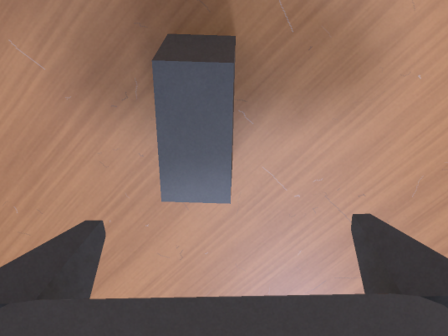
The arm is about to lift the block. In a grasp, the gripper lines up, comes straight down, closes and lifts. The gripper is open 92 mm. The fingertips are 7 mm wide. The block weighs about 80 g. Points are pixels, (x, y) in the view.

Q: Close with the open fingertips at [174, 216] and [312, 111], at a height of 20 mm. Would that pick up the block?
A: No.
